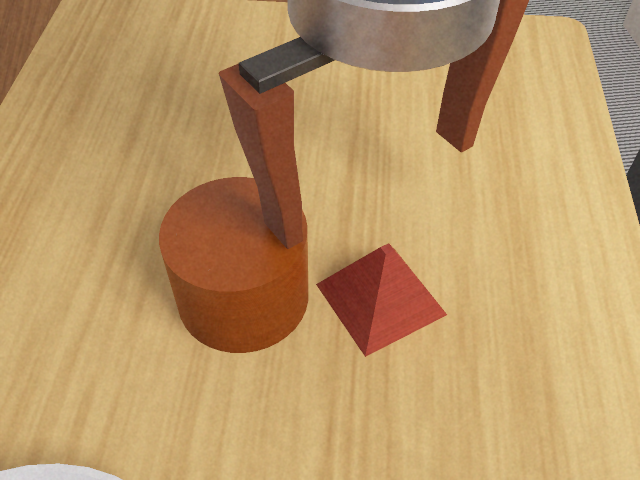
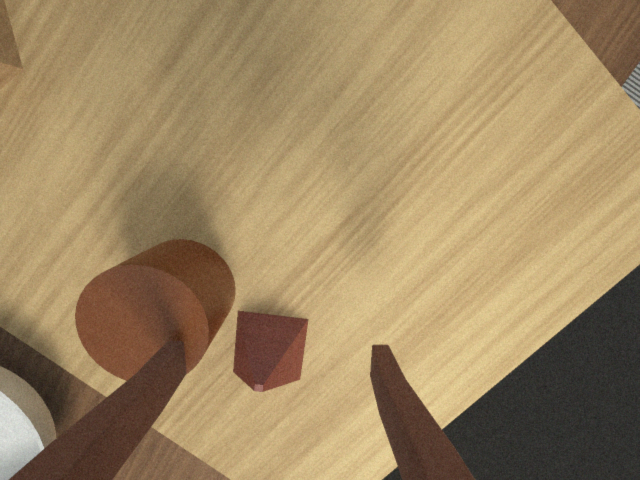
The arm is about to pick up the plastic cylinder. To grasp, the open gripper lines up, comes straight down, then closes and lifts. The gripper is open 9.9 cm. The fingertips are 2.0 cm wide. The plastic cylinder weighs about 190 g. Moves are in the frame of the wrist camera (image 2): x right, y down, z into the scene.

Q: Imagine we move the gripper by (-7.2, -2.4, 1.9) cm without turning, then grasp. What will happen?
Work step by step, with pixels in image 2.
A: Open fingertips: (77, 305) and (244, 308)
Their height above the table: 3.3 cm
Way in: clear.
The fingers overlap it by 2.2 cm from their tips.
Width at the pads: 6.9 cm
Once gripped, the pads press on it head-on.
Weight: about 190 g
Center of mass: (166, 305), 0.1 cm horizontally from the middle of where it's gripped
The pads can hold that.
Answer: It's held firmly, and lifts cleanly.

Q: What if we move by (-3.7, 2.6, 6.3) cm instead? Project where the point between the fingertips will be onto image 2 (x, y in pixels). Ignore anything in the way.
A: (238, 361)

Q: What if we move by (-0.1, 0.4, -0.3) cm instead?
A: (274, 369)

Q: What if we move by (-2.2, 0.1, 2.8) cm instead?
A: (248, 343)

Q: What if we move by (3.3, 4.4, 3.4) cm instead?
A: (336, 408)

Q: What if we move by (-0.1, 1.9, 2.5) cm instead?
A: (282, 375)

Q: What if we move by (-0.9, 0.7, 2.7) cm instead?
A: (270, 354)

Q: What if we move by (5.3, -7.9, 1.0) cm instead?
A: (375, 214)

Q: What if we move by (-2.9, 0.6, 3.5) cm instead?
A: (240, 347)
